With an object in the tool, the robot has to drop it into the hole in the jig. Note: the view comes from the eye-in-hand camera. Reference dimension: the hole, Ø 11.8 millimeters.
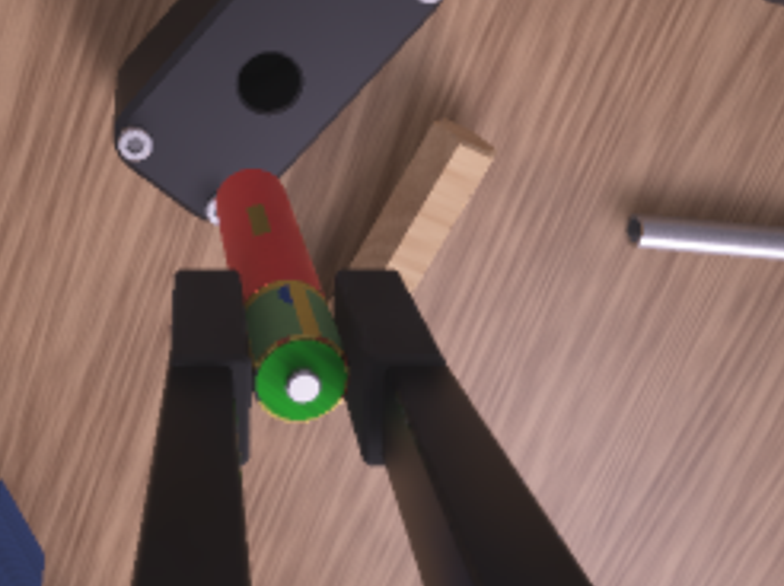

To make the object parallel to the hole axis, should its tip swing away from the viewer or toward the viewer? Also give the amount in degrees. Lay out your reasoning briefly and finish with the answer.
If it were straight, the object would be seen about 27° from end-on
It's seen about 26° from end-on
Its back end leans 27 - 26 = 1° toward the viewer, so its tip points away from the viewer
So: Toward, 1 deg
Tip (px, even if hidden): (250, 200)
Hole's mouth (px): (269, 83)
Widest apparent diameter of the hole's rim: 62 px
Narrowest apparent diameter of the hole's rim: 58 px
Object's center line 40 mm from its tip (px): (295, 358)
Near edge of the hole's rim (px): (261, 55)
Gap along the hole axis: 44.0 mm
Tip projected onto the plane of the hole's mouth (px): (225, 95)
